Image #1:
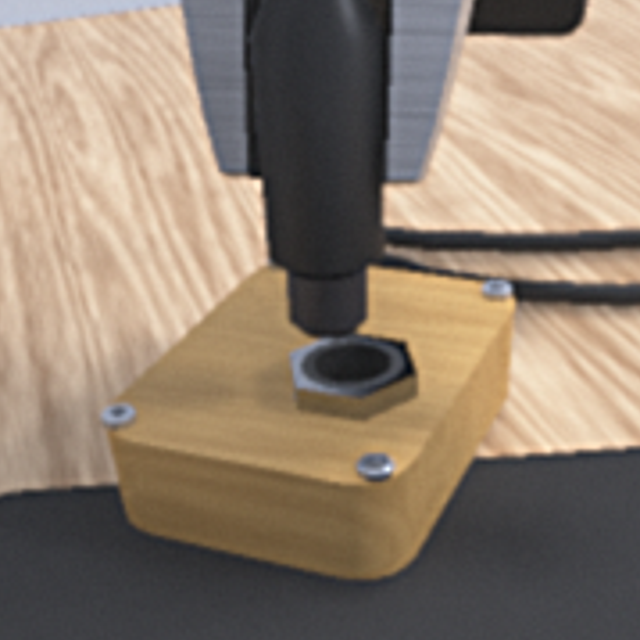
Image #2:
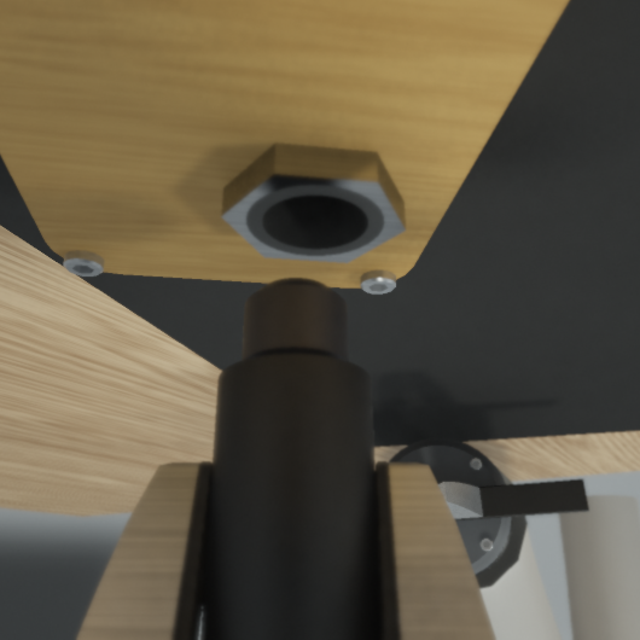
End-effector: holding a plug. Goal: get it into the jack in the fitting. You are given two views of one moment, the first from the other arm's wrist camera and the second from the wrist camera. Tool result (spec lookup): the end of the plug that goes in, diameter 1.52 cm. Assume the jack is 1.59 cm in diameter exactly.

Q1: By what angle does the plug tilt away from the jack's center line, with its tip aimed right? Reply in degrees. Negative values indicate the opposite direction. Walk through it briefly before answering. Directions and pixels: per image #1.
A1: Tip at (329, 327)
50 mm back along its center line: (315, 15)
If it were straight, that would be at (307, 19)
The difference has a component of 8.4 px right
At about 6.41 px/mm, that's 8.4 / 6.41 = 1.3 mm
Its rear end leans asin(1.3 / 50) = 1° that way, so its tip points left
So: -1
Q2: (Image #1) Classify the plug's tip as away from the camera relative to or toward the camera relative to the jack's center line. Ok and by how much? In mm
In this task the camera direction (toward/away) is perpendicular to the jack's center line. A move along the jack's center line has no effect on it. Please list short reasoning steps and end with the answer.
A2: Image #1: tip at (329, 327), jack at (352, 363)
Image #2: tip at (296, 294), jack at (315, 223)
Let g be the gap along the axis, d the offset away from image #1's camera, and s the offset to the right in image #1
s ≈ -4.1 mm
In image #1 it looks 6.6 mm out along the axis: 0.88 g + 0.47 d + 0.01 s = 6.6
In image #2 it looks 10.6 mm out along the axis: 0.86 g - 0.48 d - 0.16 s = 10.6
Solving: g = 9.5 mm, d = -3.7 mm
So: 3.7 mm toward
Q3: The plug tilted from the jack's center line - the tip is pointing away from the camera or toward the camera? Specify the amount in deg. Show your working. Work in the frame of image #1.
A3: If it were straight, the plug would be seen about 64° from end-on
It's seen about 67° from end-on
Its rear end leans 67 - 64 = 3° away from the camera, so its tip points toward the camera
So: 3° toward
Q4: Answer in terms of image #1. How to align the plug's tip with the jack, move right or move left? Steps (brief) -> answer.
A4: Tip at (329, 327), jack at (352, 363)
Gap along the axis ≈ 9.5 mm
Pushed straight in, it lands at (332, 373)
Its miss has a component of 20.8 px left
Scale that way ≈ 5.05 px/mm
Offset = 20.8 / 5.05 = 4.1 mm
So: right
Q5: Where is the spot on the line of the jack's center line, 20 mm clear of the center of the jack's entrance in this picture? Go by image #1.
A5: (347, 262)
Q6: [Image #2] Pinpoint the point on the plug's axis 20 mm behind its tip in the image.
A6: (294, 424)
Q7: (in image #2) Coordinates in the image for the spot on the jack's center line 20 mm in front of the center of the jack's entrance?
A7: (314, 350)
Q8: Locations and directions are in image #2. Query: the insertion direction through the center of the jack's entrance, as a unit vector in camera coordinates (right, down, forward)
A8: [0.00, -0.92, 0.39]
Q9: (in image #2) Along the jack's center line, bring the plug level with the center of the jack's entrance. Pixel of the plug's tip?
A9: (297, 239)
